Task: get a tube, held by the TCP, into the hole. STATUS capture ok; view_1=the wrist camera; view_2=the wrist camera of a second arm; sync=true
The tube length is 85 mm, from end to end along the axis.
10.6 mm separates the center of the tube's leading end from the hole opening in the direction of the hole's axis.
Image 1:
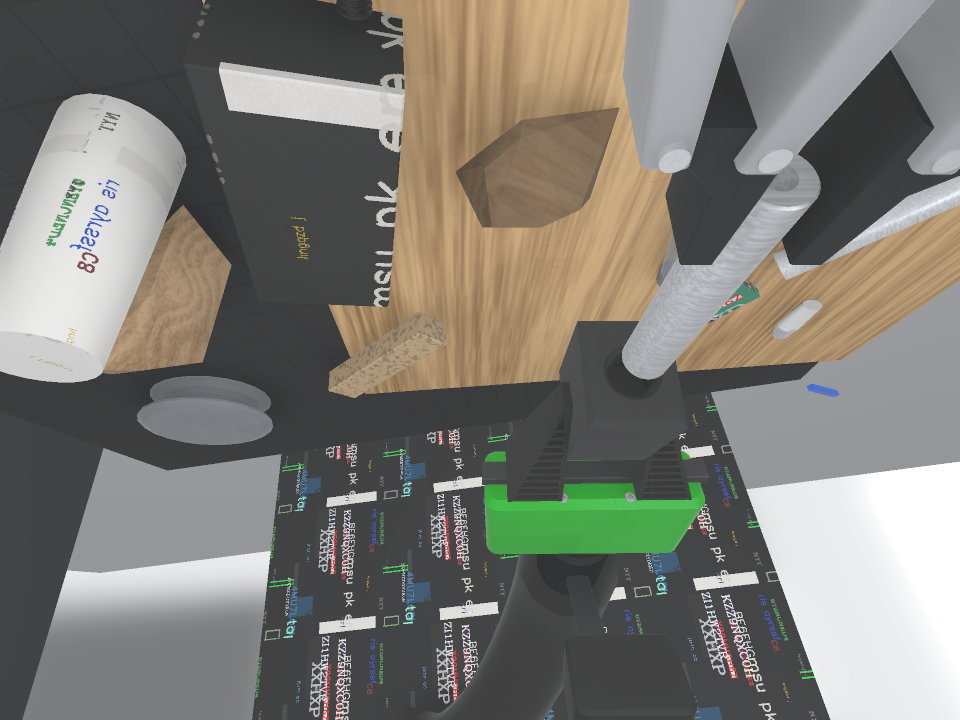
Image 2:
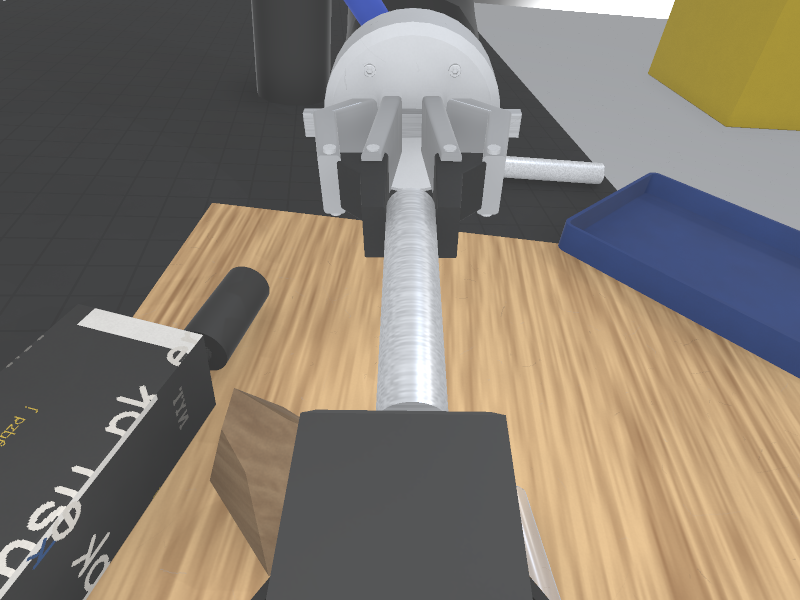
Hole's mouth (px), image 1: (632, 372)
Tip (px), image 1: (645, 357)
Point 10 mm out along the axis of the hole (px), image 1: (640, 361)
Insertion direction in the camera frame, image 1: [0.00, 0.42, 0.91]
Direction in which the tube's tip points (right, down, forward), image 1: [0.01, 0.42, 0.91]
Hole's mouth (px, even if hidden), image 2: (404, 464)
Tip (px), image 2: (412, 423)
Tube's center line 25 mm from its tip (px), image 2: (411, 340)
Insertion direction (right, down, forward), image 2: [-0.02, 0.69, -0.73]
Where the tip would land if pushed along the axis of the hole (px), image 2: (411, 467)
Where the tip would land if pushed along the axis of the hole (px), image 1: (636, 369)
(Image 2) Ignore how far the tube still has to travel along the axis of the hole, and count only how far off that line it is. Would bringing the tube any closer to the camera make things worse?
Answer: No
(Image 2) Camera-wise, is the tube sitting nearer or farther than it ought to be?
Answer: farther
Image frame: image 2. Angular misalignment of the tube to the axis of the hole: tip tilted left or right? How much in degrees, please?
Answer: 1 degree right
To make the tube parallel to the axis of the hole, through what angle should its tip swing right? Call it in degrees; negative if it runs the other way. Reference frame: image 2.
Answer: -1
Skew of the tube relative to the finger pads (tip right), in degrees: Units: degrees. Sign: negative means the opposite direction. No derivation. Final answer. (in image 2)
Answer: +1
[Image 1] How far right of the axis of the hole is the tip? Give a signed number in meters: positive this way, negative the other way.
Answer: +0.0015
